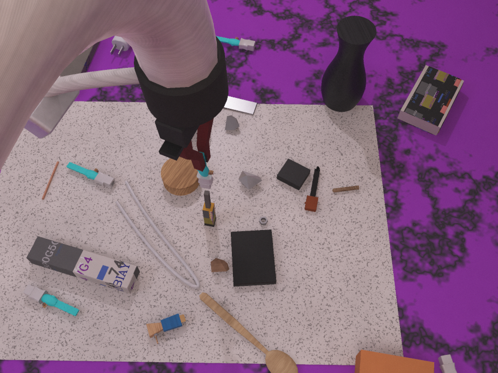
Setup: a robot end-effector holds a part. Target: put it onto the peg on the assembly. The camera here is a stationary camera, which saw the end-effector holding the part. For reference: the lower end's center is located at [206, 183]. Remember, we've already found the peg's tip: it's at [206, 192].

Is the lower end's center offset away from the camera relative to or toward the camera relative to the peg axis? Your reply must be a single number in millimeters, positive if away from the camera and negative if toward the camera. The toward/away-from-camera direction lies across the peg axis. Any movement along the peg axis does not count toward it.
-1.9
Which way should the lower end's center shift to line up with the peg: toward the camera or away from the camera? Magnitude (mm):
1.9 mm away
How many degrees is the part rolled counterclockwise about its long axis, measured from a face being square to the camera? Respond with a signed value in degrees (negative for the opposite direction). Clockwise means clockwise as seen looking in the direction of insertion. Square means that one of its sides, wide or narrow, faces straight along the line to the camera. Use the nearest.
-25
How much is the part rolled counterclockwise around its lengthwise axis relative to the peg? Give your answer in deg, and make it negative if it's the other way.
-1
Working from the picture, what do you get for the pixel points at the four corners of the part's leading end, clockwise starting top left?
[203, 178], [212, 180], [210, 189], [200, 187]
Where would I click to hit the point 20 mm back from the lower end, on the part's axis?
[204, 175]
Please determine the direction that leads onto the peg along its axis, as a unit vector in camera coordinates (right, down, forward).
[0.00, 0.49, 0.87]
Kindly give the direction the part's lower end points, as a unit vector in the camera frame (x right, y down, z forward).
[0.03, 0.44, 0.90]
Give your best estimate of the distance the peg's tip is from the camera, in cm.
62.9 cm
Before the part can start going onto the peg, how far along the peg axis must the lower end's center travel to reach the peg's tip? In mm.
23.4 mm
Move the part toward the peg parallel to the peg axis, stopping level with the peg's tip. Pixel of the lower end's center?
[208, 193]
